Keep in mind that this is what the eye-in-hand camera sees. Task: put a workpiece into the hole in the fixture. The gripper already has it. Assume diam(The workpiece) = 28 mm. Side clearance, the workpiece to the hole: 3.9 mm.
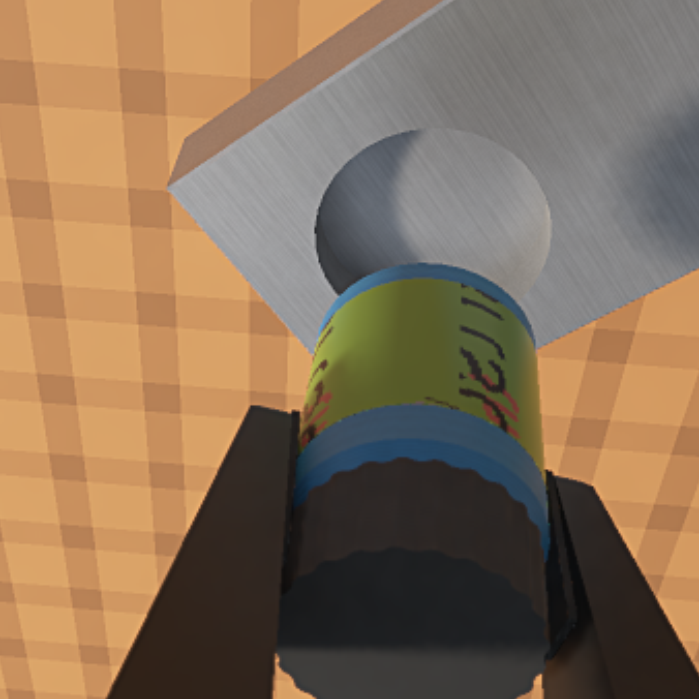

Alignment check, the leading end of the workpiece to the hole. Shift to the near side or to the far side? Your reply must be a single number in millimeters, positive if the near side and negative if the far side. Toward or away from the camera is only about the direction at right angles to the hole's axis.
-2.4
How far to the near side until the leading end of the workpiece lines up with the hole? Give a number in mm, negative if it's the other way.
-2.4
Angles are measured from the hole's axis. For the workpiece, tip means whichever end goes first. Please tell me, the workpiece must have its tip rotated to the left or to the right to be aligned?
To the left.
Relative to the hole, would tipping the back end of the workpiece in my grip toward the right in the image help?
Yes
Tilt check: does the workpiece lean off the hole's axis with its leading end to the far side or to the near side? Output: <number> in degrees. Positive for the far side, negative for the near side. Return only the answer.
1
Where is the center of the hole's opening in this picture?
(431, 239)
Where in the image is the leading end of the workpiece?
(425, 349)
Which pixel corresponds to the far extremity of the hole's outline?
(431, 335)
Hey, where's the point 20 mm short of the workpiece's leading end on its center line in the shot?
(419, 450)
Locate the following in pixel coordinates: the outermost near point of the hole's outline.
(431, 128)
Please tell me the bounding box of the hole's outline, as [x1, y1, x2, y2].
[314, 128, 550, 335]
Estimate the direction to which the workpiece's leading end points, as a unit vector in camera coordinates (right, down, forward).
[0.11, -0.64, 0.76]
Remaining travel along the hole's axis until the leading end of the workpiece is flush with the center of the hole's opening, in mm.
31.8 mm
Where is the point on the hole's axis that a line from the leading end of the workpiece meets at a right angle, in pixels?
(432, 364)
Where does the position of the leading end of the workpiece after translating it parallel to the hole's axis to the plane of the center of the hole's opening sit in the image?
(425, 225)
